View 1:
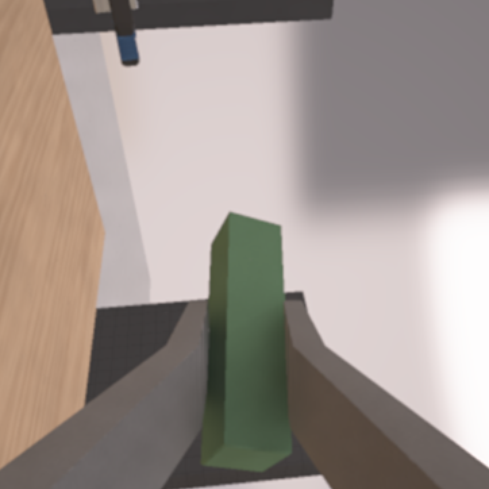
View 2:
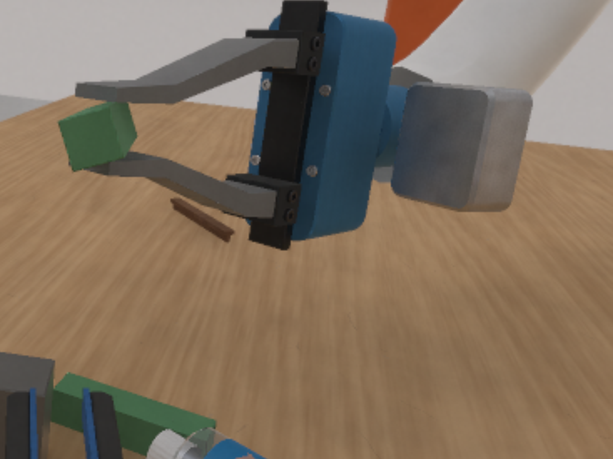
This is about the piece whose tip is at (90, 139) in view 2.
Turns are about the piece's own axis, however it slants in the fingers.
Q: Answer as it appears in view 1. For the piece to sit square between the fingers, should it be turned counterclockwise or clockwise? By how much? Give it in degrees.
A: Counterclockwise, 22 degrees
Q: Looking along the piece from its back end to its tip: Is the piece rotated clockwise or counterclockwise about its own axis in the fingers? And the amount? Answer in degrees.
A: Clockwise, 22 degrees
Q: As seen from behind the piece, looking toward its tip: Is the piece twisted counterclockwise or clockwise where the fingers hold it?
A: Clockwise
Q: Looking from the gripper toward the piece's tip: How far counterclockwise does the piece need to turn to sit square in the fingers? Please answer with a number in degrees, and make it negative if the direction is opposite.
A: 22
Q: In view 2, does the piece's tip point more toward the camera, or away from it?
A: Toward
